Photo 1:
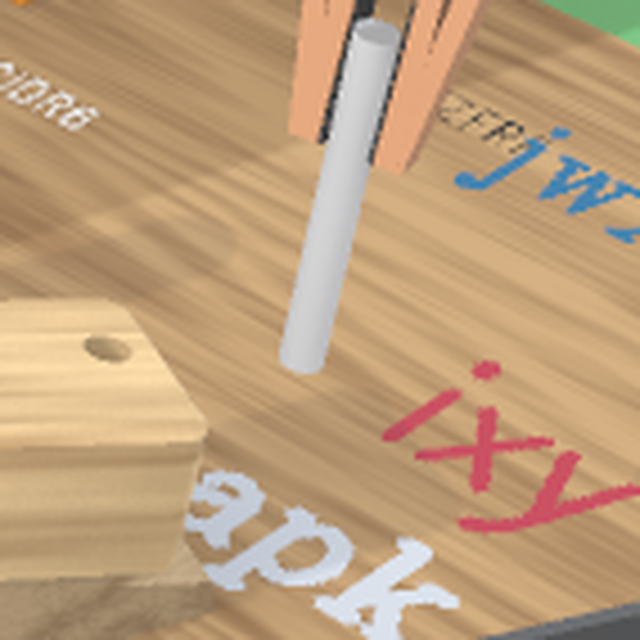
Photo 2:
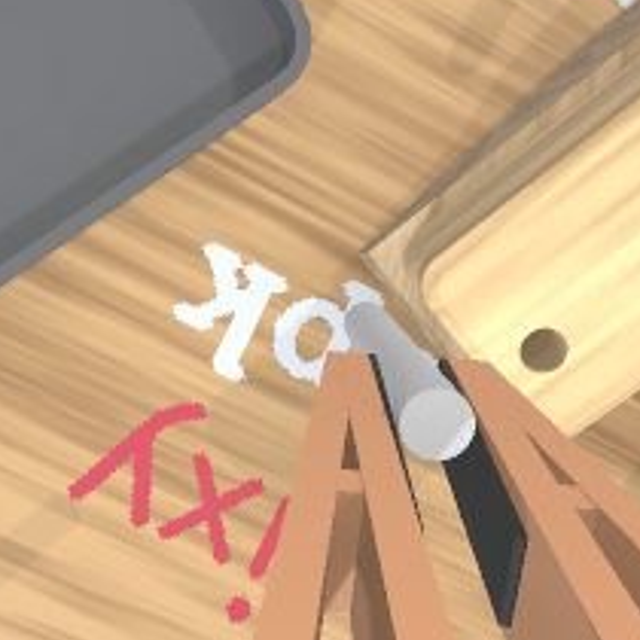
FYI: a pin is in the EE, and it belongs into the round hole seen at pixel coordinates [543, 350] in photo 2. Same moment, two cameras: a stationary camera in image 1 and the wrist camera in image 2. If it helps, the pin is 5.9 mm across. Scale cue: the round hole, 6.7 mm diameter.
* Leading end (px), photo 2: (366, 324)
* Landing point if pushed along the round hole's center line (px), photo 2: (357, 303)
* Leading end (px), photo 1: (301, 360)
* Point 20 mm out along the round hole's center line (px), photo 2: (590, 396)

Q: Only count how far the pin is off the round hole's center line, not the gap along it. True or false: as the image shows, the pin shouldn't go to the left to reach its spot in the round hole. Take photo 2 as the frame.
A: True

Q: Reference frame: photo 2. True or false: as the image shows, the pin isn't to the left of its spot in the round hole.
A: False
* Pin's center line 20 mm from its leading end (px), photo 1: (331, 230)

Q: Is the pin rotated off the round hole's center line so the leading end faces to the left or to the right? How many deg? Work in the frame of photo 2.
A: 0 degrees

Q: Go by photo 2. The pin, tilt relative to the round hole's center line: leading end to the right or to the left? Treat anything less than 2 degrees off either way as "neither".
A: neither
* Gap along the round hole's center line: 11.8 mm
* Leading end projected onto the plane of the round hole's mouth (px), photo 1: (280, 437)
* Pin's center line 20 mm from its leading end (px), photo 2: (387, 353)
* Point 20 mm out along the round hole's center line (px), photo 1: (138, 216)

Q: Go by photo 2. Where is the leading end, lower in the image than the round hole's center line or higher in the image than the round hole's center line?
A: Higher
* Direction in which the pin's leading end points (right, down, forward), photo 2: [0.05, -0.17, 0.98]
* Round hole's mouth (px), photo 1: (107, 348)
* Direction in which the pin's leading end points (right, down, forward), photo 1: [-0.20, 0.74, 0.64]

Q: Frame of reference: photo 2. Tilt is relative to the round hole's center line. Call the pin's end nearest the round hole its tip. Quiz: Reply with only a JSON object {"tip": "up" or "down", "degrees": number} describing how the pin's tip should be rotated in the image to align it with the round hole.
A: {"tip": "up", "degrees": 5}

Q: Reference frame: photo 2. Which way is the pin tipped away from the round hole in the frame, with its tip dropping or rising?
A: dropping
